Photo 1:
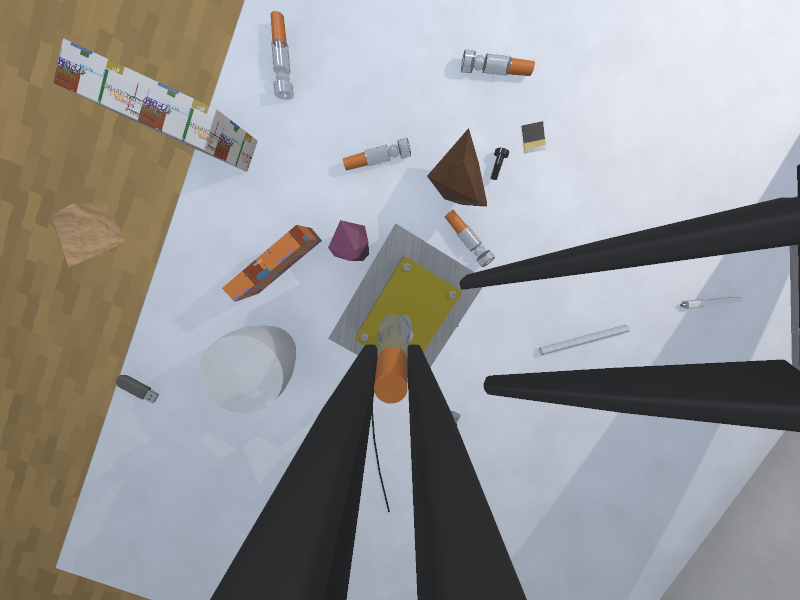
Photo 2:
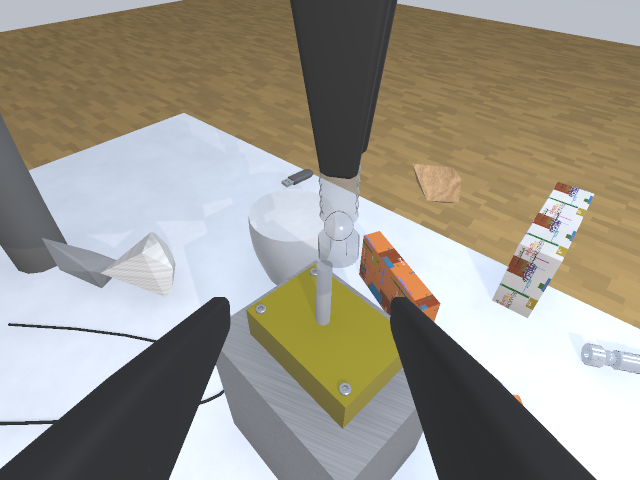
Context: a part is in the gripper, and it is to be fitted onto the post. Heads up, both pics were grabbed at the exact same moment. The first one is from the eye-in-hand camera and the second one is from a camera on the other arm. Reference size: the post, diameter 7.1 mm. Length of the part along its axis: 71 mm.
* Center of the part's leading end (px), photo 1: [394, 328]
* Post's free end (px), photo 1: [407, 335]
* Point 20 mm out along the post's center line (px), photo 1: [409, 346]
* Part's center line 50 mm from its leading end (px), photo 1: [392, 364]
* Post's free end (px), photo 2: [324, 265]
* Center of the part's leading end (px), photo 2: [338, 254]
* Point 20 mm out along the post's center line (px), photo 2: [325, 230]
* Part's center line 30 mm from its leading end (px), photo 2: [339, 199]
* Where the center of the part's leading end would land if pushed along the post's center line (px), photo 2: [338, 255]
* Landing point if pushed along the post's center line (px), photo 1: [394, 328]
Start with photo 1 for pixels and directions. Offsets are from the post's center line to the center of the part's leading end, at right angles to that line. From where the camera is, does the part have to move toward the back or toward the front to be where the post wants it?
back
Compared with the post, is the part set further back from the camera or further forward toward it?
Further forward
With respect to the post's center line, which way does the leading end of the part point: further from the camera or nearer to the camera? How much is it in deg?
Nearer, 2°
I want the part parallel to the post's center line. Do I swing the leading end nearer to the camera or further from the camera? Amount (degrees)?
Further, 2°
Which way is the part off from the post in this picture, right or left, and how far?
Left, 8 mm
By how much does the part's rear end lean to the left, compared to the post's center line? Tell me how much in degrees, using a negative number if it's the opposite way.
1
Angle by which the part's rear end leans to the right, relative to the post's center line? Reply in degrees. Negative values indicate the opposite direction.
-1
